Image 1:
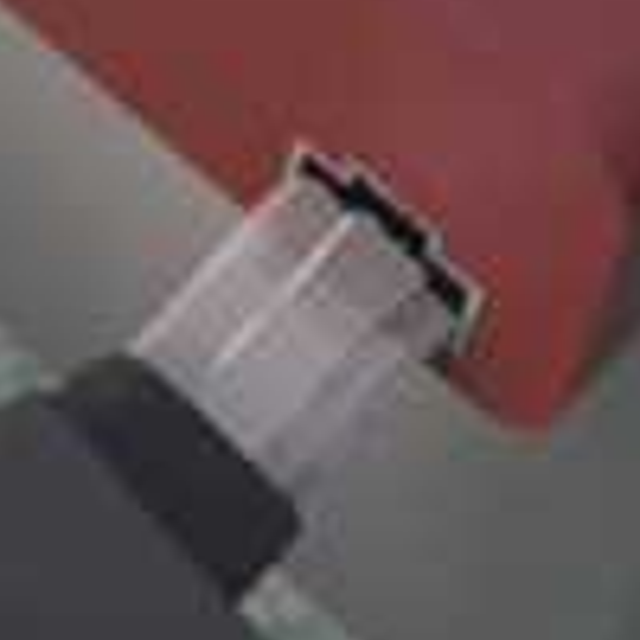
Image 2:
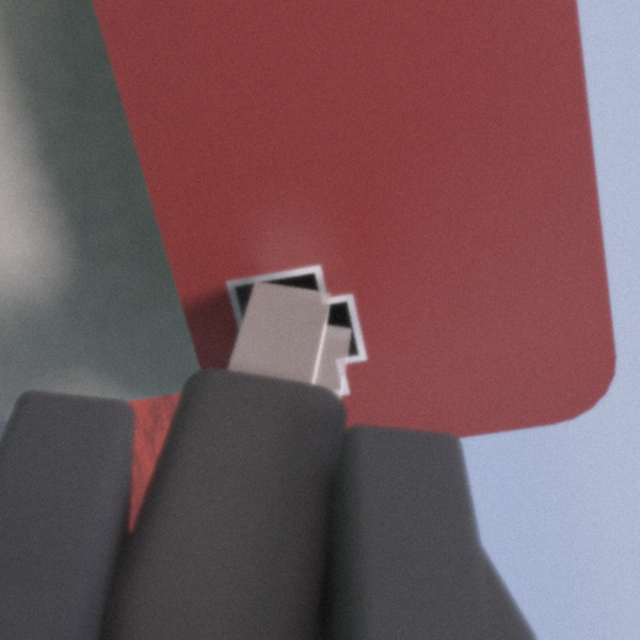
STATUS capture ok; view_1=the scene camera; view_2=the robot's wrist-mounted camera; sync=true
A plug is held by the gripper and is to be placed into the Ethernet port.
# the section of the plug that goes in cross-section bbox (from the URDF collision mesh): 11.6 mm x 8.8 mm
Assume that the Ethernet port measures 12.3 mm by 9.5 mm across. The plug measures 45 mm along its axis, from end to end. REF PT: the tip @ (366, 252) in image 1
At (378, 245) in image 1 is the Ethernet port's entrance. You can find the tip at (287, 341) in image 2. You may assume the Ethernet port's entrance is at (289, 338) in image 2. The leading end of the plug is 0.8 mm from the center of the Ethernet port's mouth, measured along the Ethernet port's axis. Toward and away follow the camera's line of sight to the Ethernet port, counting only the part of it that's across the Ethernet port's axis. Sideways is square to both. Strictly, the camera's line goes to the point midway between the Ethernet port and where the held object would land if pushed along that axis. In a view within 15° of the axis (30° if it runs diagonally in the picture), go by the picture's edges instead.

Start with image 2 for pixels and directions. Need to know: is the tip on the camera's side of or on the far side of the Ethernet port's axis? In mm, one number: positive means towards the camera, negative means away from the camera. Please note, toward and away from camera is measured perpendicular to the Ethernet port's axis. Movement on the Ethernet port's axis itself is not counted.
0.2

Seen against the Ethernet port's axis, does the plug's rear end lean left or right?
Left

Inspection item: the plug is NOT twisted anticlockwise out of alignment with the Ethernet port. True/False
True

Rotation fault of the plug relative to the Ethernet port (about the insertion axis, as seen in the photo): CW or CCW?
CW

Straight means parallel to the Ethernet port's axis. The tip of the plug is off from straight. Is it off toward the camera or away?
toward
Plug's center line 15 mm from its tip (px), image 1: (192, 445)
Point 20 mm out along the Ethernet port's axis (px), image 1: (139, 481)
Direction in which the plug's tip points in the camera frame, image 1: [0.67, -0.70, 0.25]
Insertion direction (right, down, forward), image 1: [0.70, -0.63, 0.33]
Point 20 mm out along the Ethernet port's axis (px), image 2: (277, 473)
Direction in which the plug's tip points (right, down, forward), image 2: [0.17, -0.51, 0.84]
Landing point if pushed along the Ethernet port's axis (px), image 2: (287, 336)
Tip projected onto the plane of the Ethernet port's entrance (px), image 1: (375, 243)
